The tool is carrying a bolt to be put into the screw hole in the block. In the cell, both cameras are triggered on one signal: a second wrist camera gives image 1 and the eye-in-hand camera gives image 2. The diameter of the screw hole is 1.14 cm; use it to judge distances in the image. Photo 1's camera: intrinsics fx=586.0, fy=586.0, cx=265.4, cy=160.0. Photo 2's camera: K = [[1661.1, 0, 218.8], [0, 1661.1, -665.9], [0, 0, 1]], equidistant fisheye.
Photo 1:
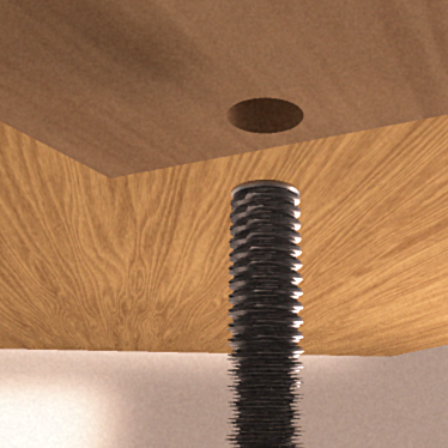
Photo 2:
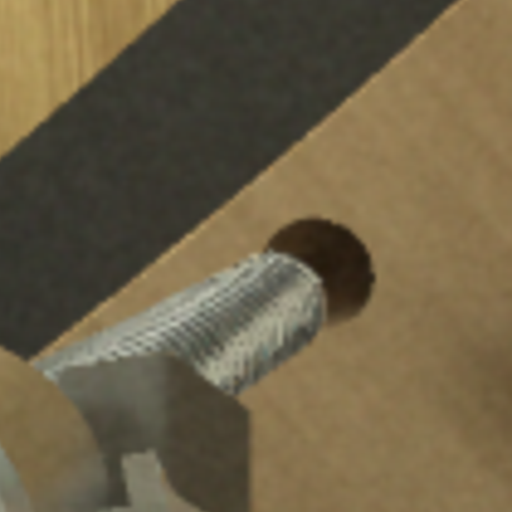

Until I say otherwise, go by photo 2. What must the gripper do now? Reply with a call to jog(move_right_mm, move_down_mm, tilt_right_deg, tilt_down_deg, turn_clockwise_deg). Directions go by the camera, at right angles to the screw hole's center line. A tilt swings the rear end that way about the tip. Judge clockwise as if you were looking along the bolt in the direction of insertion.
jog(-0.1, -0.2, 0, 0, 0)
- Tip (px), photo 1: (265, 190)
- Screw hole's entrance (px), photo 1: (265, 116)
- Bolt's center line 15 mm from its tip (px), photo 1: (265, 299)
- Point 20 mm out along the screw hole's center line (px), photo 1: (265, 248)
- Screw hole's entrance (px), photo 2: (316, 273)
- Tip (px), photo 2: (275, 303)
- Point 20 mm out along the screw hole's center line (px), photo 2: (242, 321)
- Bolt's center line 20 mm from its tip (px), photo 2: (188, 355)
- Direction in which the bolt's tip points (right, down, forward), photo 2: [0.36, 0.32, 0.88]
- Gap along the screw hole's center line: 11.8 mm
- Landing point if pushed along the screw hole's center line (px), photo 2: (316, 276)
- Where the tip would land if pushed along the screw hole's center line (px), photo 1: (265, 115)
